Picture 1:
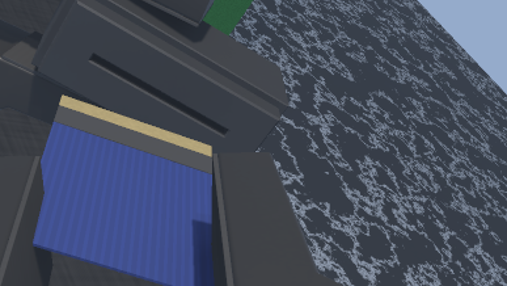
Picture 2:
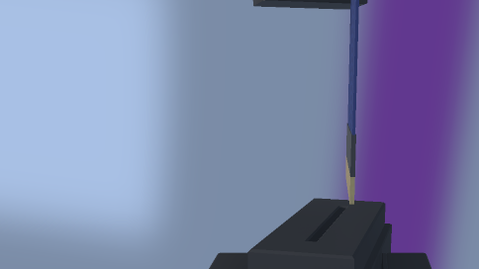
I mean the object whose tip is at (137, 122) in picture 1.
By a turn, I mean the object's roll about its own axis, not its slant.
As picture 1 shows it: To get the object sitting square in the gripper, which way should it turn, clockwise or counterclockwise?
Counterclockwise
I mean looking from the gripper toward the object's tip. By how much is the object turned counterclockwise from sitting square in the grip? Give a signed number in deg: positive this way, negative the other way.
-21
